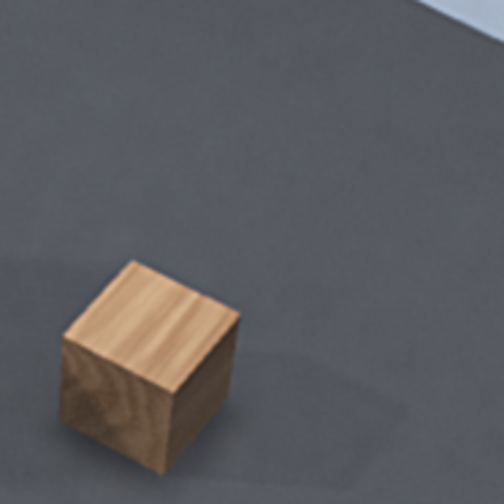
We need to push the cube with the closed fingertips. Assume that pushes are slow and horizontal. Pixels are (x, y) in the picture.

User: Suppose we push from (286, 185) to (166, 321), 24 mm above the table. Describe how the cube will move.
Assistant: It slides along with almost no turn.
